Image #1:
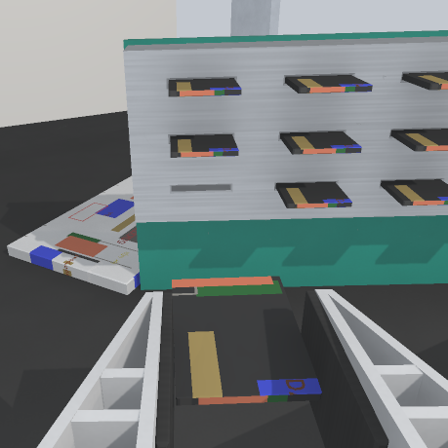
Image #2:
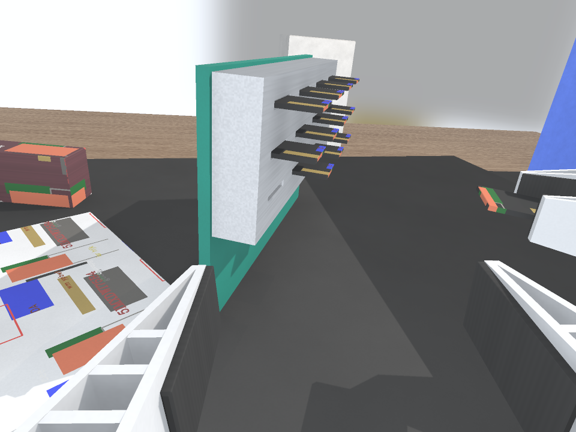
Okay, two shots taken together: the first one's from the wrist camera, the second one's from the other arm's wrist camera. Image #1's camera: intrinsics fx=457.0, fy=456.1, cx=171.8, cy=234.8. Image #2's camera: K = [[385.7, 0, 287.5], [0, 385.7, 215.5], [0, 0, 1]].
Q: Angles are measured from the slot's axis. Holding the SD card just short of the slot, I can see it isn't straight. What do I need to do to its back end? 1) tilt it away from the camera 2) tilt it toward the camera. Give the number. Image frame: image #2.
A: 2

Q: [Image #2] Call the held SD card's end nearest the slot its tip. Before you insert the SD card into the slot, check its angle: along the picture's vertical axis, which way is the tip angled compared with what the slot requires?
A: Up

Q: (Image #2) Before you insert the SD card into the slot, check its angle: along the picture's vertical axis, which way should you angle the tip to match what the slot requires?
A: Down

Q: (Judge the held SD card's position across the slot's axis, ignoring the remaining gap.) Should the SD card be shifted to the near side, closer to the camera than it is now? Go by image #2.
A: No

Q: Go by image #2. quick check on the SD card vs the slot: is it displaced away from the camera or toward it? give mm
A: toward the camera, 4 mm

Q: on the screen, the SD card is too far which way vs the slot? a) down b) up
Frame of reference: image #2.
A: b

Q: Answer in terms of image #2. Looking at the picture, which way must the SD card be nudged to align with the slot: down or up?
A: Down

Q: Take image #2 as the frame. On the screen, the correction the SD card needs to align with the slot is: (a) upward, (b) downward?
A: (b) downward
